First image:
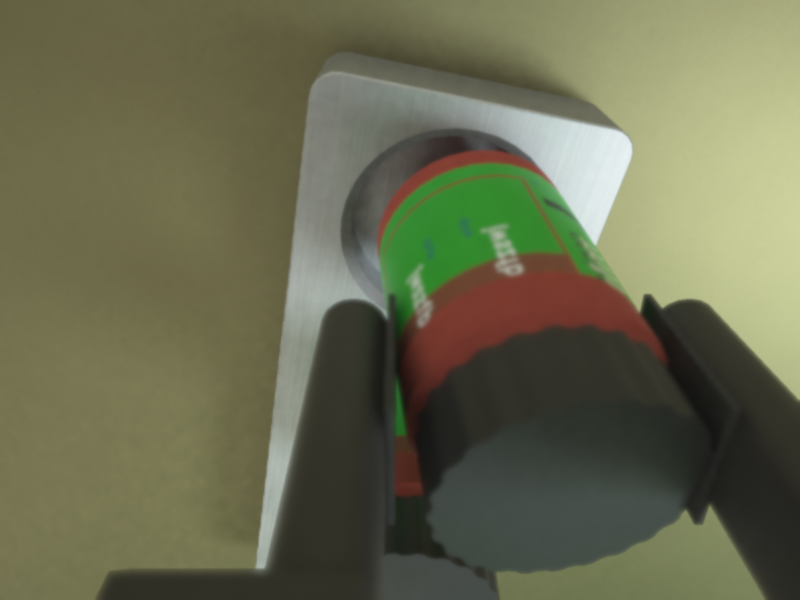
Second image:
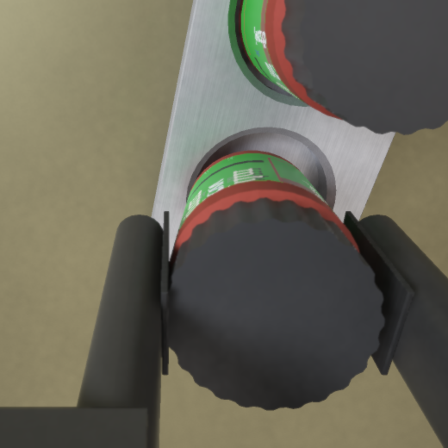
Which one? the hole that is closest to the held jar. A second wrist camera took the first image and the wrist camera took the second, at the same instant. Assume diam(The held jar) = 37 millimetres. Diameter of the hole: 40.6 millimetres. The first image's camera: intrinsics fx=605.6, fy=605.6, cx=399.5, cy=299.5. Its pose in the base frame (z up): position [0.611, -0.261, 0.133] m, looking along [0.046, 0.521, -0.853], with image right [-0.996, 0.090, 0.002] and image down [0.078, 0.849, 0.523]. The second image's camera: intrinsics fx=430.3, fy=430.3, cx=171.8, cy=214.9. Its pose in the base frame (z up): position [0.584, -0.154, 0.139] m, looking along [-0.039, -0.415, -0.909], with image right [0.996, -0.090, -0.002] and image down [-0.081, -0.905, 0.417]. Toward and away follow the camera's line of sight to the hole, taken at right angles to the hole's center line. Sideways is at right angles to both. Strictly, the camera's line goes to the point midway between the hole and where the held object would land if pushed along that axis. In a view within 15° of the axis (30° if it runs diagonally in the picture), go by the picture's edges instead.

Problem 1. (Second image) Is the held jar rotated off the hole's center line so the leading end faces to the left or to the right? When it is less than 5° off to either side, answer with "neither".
neither

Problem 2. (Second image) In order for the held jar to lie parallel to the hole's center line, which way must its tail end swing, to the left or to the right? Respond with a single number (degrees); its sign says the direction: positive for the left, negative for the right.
-2.9

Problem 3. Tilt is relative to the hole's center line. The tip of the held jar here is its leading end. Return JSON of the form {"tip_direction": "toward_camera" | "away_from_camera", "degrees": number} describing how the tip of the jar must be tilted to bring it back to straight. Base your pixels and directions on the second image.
{"tip_direction": "toward_camera", "degrees": 9.0}

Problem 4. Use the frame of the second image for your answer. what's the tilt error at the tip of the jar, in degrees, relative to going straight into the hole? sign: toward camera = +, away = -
-9.0°
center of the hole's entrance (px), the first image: (449,237)
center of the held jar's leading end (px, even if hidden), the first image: (469,233)
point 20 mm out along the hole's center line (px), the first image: (457,286)
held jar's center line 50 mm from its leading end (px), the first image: (544,431)
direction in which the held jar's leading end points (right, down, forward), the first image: [-0.11, -0.62, 0.78]
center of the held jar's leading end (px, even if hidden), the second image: (249,211)
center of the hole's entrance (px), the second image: (260,201)
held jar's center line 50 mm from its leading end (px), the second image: (264,291)
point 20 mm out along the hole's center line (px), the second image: (275,231)
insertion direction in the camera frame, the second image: [0.00, -0.42, 0.91]
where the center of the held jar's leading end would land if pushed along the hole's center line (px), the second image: (247,207)
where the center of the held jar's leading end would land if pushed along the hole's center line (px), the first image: (467,227)

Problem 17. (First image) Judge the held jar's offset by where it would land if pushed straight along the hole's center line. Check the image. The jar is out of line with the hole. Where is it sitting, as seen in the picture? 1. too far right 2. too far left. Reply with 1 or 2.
1

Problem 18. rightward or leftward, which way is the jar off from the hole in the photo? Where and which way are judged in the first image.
rightward
